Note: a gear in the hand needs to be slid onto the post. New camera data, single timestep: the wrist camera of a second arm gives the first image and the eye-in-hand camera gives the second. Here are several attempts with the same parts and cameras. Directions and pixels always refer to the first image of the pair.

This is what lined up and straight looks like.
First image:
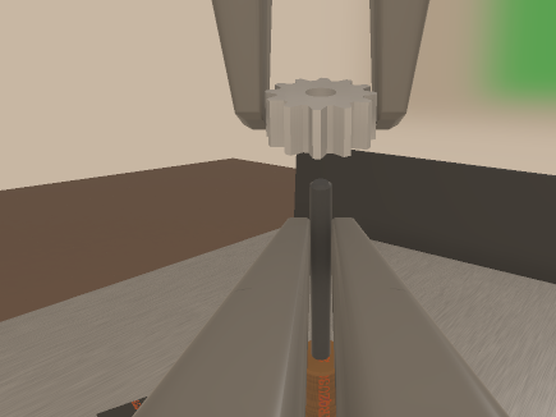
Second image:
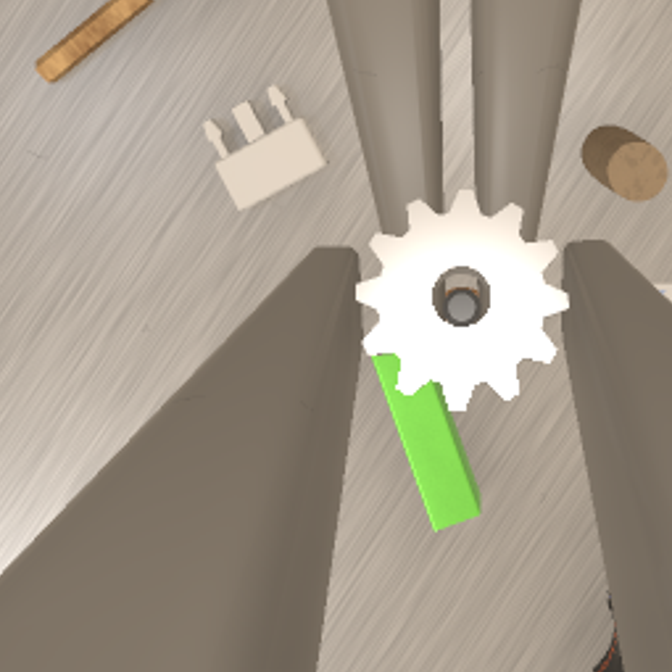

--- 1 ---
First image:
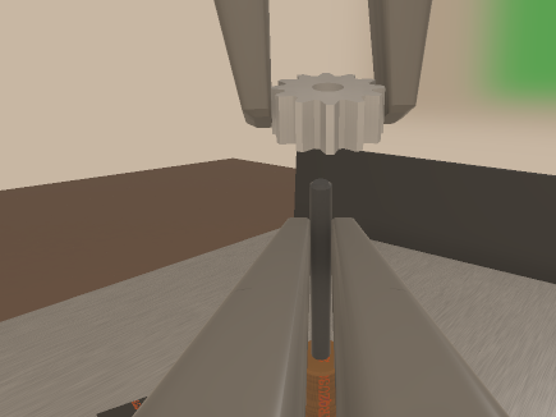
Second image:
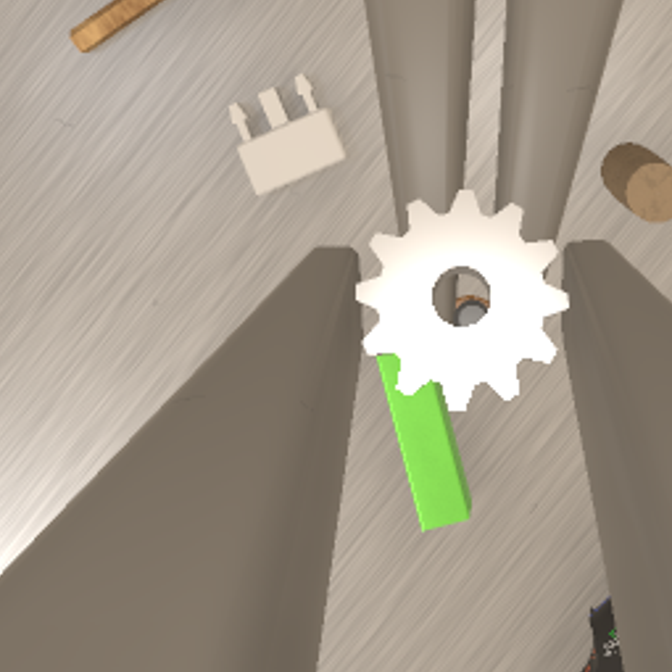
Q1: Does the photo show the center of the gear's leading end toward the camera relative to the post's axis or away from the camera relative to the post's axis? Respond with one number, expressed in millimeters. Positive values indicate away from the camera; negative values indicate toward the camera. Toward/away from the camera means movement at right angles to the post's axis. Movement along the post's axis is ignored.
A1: -1
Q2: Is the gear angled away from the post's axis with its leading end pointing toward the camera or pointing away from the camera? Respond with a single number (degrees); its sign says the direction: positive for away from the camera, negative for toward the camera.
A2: 0
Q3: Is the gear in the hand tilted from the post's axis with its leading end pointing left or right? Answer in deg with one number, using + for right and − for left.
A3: 0
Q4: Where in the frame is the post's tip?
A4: (320, 182)

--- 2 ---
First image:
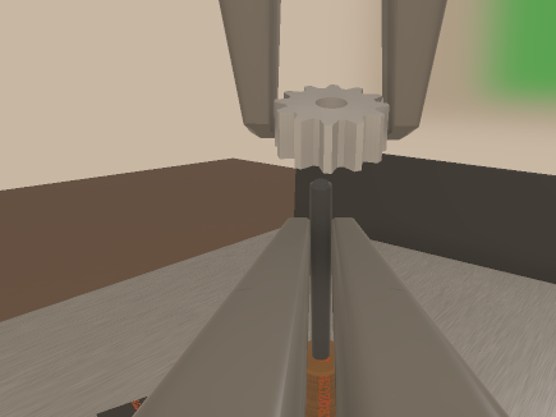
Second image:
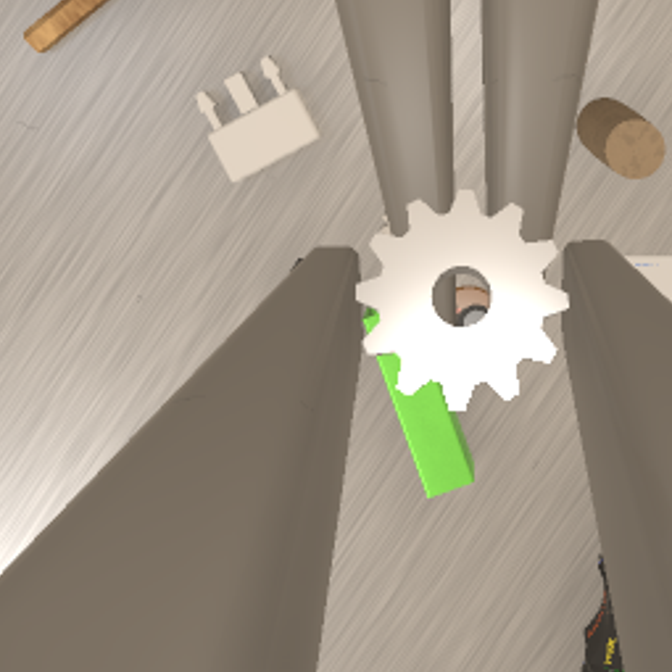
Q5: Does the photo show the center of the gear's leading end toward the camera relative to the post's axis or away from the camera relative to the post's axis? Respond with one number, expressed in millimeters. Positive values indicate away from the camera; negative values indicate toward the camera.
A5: -3
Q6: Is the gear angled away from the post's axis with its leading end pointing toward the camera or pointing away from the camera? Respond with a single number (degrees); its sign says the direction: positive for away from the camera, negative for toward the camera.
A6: 3
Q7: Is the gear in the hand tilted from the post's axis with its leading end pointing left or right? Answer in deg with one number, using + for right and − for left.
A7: -1
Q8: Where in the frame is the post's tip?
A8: (320, 182)

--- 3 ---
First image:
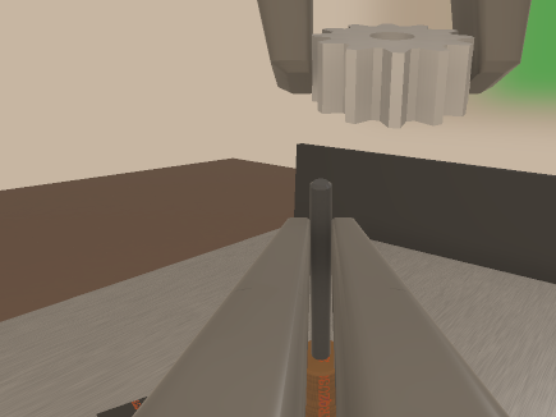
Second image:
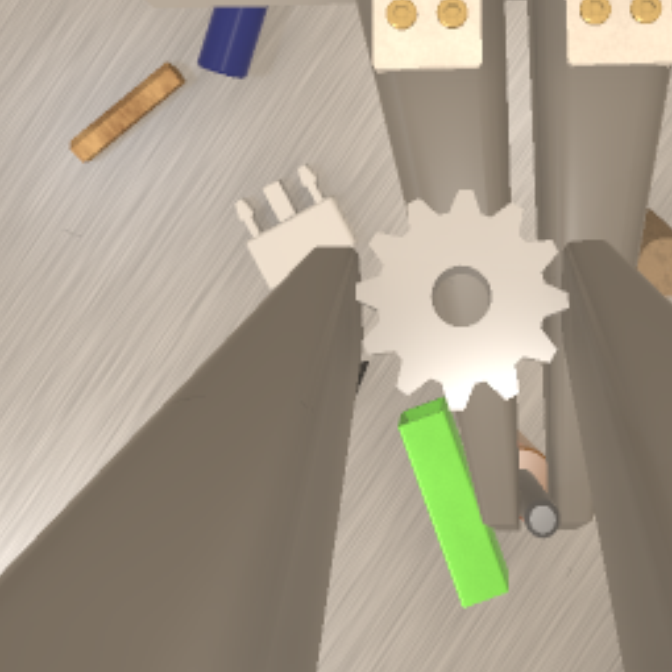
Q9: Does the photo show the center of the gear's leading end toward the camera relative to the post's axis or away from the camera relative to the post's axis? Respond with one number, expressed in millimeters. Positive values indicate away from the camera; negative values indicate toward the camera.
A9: -28
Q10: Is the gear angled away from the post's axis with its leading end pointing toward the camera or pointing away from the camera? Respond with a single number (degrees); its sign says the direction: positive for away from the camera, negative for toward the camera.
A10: 0
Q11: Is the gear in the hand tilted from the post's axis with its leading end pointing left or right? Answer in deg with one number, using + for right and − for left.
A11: 0
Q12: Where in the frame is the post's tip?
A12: (320, 182)

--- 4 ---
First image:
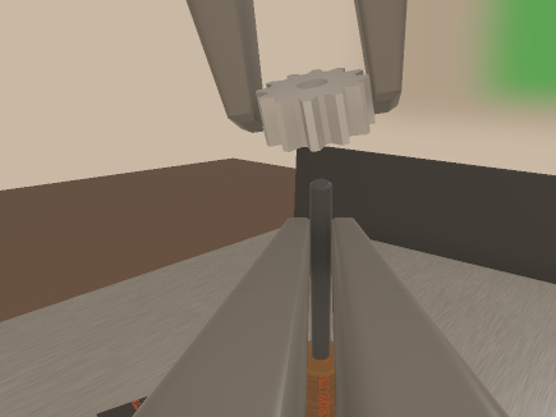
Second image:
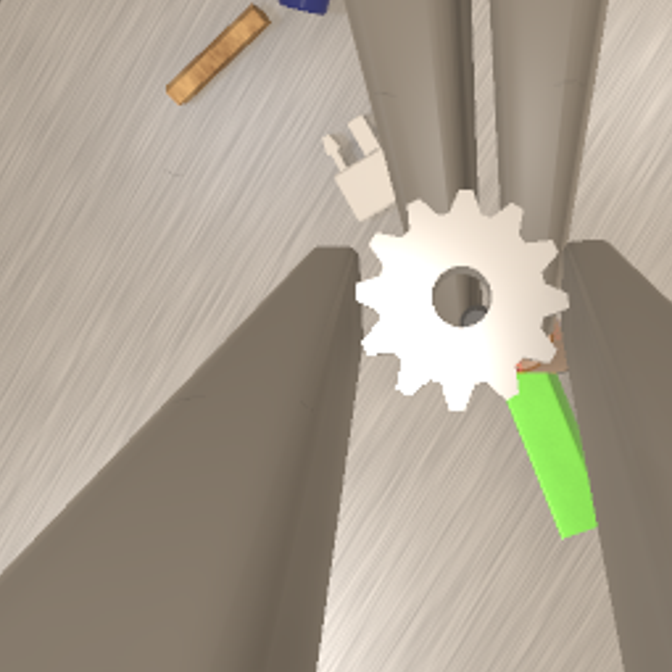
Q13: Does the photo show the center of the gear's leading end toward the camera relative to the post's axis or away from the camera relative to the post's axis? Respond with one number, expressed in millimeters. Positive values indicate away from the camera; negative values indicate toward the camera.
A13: -2
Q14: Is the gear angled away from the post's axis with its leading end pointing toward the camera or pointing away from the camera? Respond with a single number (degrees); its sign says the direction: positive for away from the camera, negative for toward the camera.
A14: 0
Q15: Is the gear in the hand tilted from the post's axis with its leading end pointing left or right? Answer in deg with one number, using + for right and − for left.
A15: 9
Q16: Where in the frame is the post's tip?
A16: (320, 182)
